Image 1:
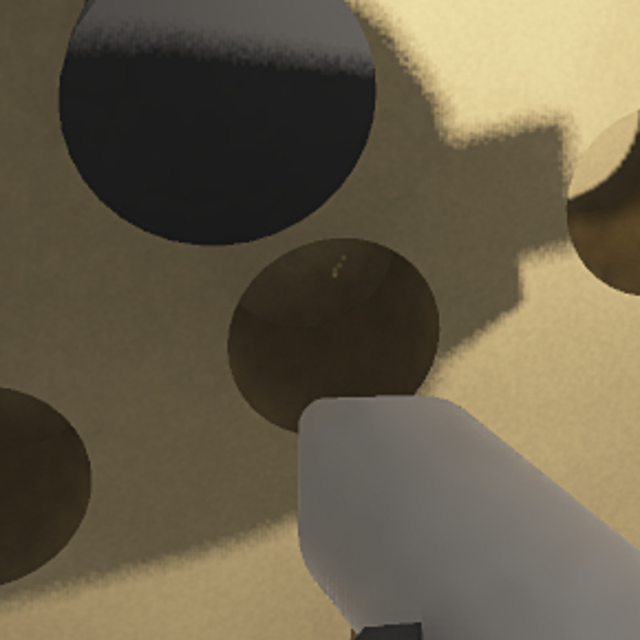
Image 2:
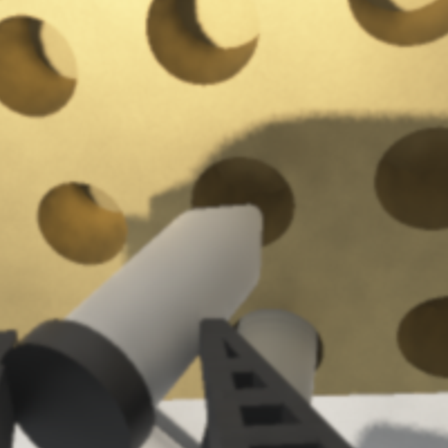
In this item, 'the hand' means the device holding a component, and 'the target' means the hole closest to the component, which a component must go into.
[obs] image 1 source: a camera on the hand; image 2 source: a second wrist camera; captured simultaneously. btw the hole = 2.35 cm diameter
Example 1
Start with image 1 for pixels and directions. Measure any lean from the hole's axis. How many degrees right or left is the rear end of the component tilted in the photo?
17° right.

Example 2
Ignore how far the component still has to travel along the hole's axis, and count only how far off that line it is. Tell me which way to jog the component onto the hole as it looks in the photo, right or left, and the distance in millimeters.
Right, 3.7 millimeters

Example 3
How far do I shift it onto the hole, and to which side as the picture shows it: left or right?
3.7 mm to the right

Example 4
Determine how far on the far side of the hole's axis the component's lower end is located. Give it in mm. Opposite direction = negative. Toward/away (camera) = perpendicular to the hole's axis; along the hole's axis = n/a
+2.9

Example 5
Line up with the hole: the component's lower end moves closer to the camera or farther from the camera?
Closer

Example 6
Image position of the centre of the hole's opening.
(335, 338)

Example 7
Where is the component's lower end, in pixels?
(321, 421)

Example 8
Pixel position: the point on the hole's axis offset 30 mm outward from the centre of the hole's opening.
(379, 483)

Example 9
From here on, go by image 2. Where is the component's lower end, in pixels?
(250, 216)

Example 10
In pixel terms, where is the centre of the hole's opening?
(242, 204)

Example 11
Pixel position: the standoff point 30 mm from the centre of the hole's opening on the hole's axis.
(219, 276)

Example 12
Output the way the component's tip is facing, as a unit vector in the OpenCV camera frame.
[0.54, -0.44, 0.72]

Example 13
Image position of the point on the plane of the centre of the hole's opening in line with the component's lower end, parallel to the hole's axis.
(257, 192)

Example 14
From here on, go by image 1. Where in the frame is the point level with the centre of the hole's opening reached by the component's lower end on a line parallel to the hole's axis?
(309, 372)
